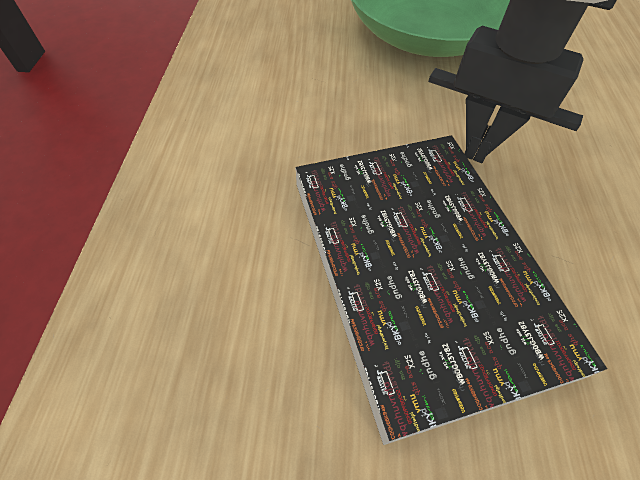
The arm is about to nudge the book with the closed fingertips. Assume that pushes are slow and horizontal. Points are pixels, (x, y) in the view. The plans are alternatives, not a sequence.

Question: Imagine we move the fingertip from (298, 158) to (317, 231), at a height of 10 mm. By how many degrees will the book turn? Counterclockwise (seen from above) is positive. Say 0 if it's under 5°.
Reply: 20

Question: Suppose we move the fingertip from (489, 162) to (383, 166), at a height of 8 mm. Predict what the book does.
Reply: It slides, and turns counterclockwise by about 30° (seen from above).

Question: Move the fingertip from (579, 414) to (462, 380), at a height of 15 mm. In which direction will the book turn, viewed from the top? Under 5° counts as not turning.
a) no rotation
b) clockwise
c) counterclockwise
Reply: b

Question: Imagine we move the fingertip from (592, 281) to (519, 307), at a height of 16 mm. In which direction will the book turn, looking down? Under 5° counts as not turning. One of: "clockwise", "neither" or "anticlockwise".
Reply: clockwise

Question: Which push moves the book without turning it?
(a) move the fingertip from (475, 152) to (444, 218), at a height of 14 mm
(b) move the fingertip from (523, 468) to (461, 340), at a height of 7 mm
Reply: (b)

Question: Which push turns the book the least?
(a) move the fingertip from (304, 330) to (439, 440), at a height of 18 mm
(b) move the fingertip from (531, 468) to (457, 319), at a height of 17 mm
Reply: (b)
